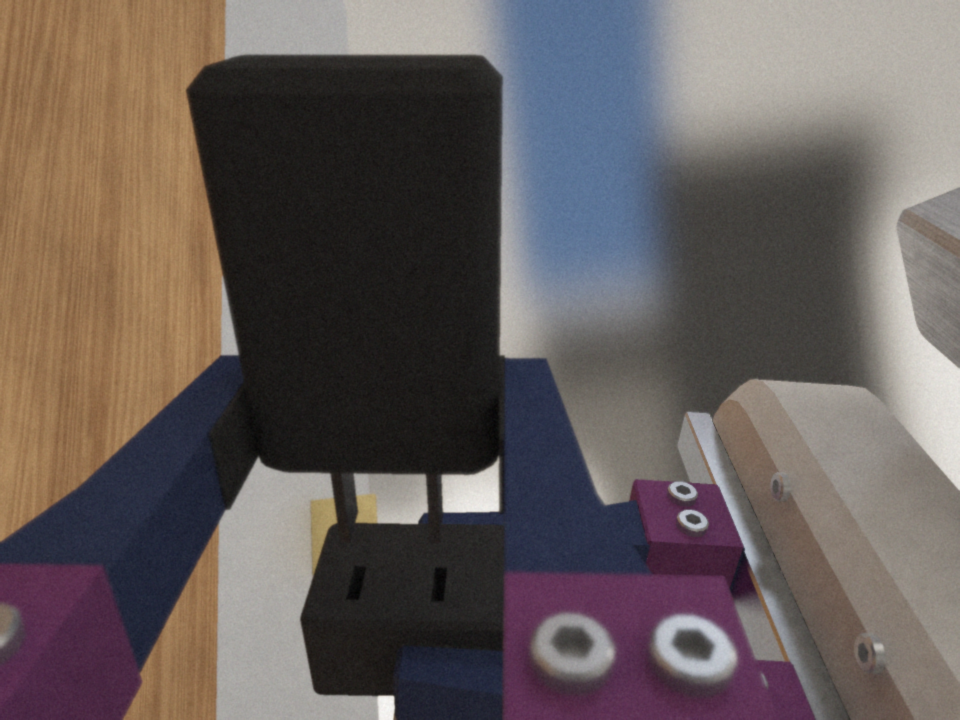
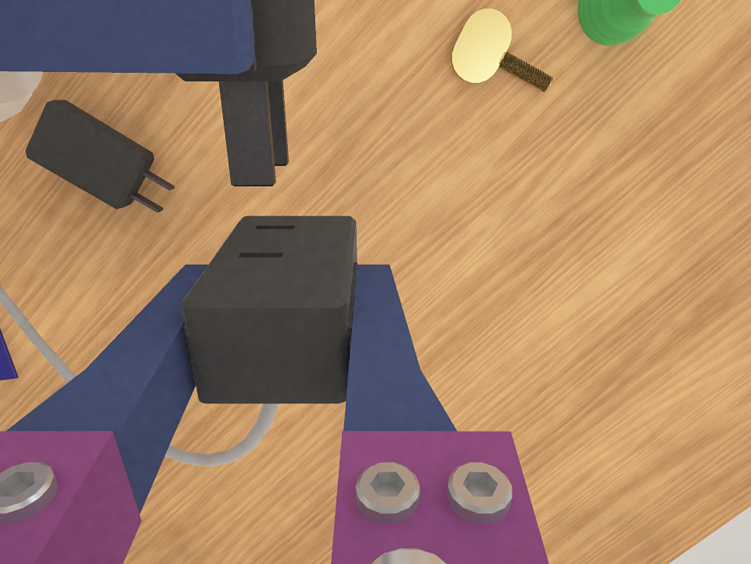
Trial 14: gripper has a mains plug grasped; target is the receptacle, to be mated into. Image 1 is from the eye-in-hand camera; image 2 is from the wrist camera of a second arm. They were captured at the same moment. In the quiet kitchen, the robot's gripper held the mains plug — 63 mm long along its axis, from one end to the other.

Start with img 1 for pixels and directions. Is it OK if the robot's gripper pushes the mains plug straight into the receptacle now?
Yes. It's lined up and straight, so push it straight in.
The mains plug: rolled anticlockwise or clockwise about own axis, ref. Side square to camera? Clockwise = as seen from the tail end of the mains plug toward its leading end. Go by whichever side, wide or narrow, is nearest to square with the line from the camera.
Clockwise
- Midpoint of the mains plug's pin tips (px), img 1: [393, 529]
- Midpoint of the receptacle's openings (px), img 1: [397, 583]
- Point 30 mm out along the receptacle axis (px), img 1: [383, 420]
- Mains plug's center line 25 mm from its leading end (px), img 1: [380, 381]
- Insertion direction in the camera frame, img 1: [0.00, 0.87, 0.49]
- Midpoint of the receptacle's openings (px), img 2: [268, 240]
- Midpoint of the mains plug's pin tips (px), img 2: [262, 174]
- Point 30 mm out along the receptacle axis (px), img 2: [249, 42]
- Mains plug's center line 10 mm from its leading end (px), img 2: [256, 108]
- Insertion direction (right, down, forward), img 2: [0.00, 0.90, 0.43]
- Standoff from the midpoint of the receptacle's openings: 11 mm
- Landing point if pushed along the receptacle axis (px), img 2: [268, 240]
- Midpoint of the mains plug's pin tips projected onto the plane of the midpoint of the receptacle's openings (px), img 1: [397, 583]
